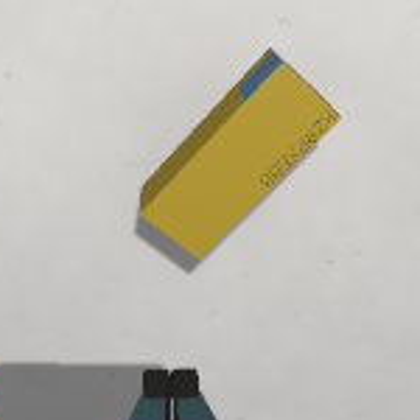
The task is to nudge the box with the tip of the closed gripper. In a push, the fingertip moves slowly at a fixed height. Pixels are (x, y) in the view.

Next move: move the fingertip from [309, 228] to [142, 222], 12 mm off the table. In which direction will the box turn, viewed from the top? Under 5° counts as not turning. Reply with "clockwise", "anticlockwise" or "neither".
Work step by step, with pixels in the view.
In the view, it goes mostly left.
The center of mass is at [235, 153].
The push's line passes below the center of mass.
Pushing left, below the center of mass, turns it clockwise.
Answer: clockwise
